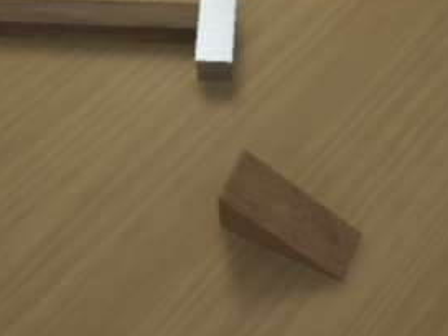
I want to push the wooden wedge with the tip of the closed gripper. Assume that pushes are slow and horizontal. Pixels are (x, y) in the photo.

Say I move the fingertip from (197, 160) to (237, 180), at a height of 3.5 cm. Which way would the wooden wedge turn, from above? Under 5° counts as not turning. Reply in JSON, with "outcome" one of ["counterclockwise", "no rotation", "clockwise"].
{"outcome": "no rotation"}
